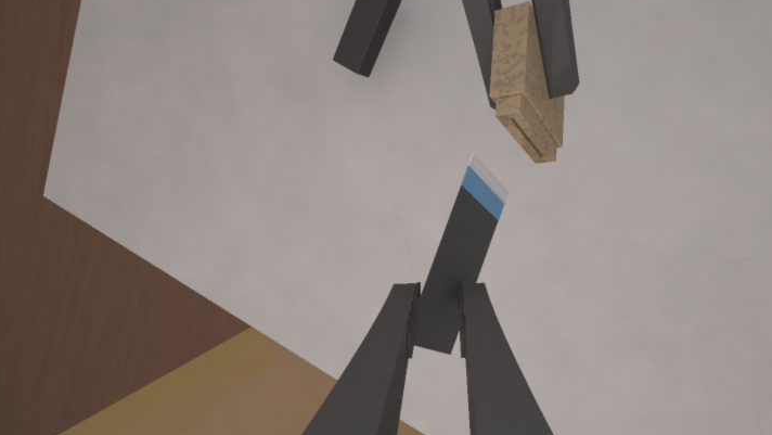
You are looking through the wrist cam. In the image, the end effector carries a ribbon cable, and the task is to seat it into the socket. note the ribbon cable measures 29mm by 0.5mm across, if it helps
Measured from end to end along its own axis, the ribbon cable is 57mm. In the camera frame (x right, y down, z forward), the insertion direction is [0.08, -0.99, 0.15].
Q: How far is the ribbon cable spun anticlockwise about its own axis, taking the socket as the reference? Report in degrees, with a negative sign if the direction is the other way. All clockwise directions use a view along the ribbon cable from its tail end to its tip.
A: -0.3

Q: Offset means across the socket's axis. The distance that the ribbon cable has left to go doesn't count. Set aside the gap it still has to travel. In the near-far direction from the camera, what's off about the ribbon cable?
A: It's too far from the camera.

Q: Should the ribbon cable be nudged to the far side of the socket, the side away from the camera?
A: No
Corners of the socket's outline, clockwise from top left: (509, 120), (513, 119), (544, 158), (541, 159)
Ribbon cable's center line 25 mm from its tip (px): (464, 250)
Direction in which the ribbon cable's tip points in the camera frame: [0.34, -0.94, 0.08]
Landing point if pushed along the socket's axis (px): (494, 143)
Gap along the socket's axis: 0.010 m
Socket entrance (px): (528, 141)

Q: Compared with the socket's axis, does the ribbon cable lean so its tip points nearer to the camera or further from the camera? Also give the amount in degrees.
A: Nearer, 1.5 degrees

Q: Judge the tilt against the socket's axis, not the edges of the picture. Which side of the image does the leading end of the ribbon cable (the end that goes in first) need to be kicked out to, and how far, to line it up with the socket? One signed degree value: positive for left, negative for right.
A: 15.9°

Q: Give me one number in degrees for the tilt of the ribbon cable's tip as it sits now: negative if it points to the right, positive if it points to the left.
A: -15.9°

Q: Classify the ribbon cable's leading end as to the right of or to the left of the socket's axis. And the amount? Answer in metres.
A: Left, 0.010 m

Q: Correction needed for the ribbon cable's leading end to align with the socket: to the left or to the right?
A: Right

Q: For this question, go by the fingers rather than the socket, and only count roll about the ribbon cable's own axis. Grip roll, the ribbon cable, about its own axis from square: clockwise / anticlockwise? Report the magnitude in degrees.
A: Anticlockwise, 27.6 degrees
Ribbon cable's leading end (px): (492, 174)
